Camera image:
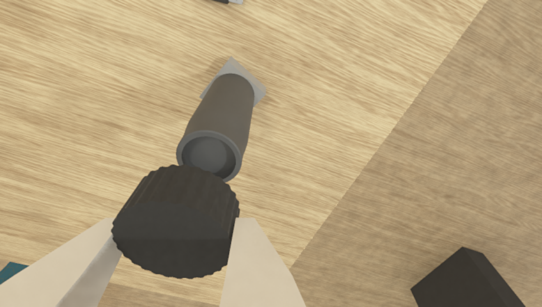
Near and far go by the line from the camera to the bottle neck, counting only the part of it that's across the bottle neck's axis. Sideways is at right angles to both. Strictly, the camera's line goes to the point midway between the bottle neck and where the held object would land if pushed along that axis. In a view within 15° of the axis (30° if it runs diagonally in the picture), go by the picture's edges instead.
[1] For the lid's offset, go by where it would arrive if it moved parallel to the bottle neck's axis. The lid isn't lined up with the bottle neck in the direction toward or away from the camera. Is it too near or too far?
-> Too near

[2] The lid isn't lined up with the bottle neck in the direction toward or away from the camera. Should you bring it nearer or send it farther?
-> Farther

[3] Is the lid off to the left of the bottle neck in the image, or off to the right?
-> It's off to the left.

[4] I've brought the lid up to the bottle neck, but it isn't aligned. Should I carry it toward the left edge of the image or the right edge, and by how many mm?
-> The right edge, 1.3 mm
